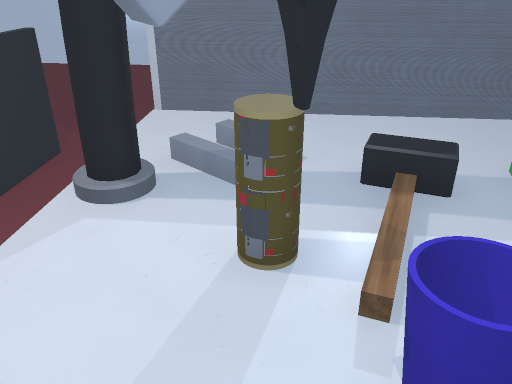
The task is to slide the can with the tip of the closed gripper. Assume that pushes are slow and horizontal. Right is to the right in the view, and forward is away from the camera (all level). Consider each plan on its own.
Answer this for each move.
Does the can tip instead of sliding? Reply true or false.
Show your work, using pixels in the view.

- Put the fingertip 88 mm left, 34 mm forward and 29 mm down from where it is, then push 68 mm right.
Center of mass: (268, 183)
Path: (181, 133) to (269, 132)
The push is 110 mm up, and the edge of the base is 26 mm past the center of mass.
Tipping takes table friction over about 0.2, and most tables have more.
Answer: true

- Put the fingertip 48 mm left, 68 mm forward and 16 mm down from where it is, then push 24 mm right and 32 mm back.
Center of mass: (268, 183)
Path: (234, 104) to (264, 116)
The push is 123 mm up, and the edge of the base is 26 mm past the center of mass.
Tipping takes table friction over about 0.2, and most tables have more.
Answer: true
